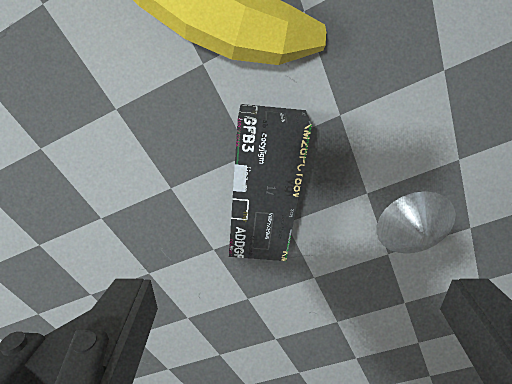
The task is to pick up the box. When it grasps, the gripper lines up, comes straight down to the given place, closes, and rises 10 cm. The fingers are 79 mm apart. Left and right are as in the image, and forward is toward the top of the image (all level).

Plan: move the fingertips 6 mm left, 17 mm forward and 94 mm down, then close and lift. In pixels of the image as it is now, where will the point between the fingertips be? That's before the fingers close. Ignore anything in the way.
(269, 123)

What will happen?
It's held firmly, and lifts cleanly.

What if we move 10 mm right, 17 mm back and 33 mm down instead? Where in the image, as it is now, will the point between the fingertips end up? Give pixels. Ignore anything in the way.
(311, 259)

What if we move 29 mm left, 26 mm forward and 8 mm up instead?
(173, 235)

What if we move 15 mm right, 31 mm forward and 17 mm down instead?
(356, 164)

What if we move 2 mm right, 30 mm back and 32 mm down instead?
(289, 283)

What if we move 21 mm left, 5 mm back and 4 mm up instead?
(222, 317)

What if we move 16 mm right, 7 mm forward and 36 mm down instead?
(333, 202)

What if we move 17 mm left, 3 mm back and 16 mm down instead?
(238, 262)
